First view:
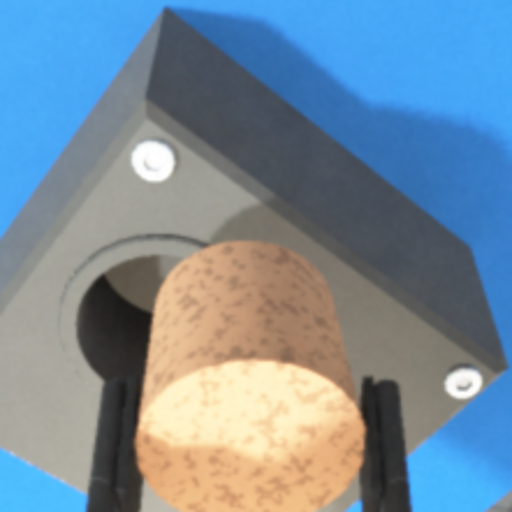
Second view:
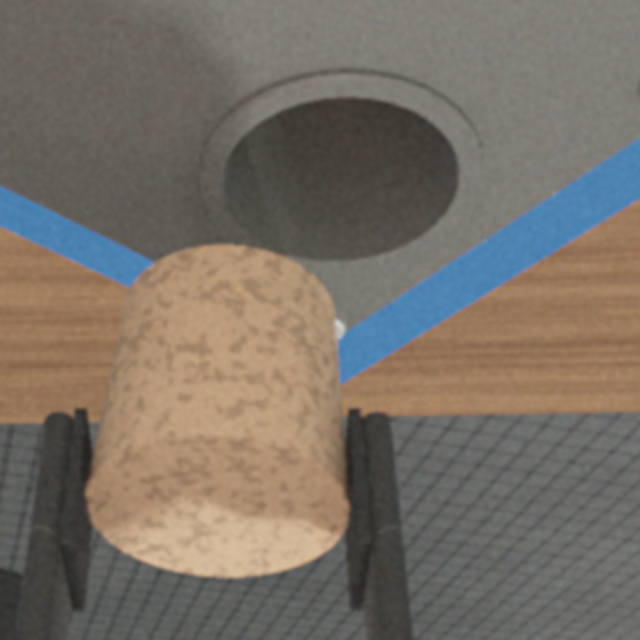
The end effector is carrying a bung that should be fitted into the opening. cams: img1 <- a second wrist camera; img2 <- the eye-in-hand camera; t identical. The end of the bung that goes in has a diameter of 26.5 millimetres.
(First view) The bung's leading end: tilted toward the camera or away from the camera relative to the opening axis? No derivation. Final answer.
Toward

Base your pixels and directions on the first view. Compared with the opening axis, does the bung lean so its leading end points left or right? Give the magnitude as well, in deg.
Left, 3°

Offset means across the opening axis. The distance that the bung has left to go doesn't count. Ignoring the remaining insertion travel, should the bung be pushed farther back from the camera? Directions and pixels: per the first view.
Yes.

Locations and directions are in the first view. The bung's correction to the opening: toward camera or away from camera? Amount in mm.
Away from camera, 11.4 mm.

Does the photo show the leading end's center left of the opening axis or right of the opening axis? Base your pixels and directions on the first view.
Right

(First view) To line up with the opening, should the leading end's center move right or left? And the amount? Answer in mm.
Left, 11.5 mm
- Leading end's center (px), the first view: (244, 317)
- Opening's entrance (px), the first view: (164, 333)
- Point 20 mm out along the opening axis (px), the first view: (155, 411)
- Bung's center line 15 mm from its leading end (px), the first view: (248, 387)
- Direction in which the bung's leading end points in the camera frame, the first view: [-0.05, -0.70, 0.71]
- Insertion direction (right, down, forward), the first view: [-0.01, -0.63, 0.77]
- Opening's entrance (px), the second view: (339, 186)
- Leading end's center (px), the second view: (229, 321)
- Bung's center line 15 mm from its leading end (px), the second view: (222, 423)
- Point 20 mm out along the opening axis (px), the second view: (345, 328)
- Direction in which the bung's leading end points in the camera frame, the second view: [0.05, -0.84, 0.54]
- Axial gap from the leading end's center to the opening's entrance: 11.7 mm
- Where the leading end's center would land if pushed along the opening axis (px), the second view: (230, 242)
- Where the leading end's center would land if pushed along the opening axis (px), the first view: (245, 275)

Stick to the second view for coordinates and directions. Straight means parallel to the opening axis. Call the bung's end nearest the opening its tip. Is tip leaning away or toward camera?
away
